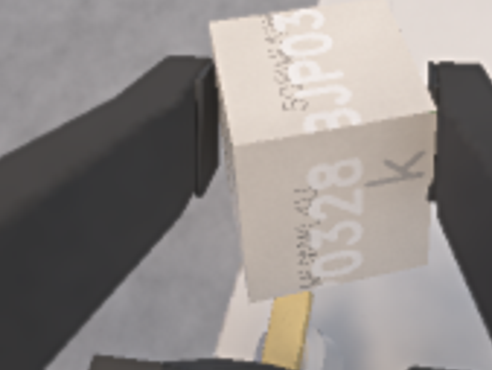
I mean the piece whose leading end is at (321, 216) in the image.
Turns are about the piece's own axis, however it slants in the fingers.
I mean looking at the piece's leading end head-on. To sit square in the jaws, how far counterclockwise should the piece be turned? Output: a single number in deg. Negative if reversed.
+16
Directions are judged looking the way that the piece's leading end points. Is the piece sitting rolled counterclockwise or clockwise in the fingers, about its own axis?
Counterclockwise
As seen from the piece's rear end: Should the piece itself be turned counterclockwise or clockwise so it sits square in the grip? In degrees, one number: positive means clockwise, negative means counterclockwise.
+16
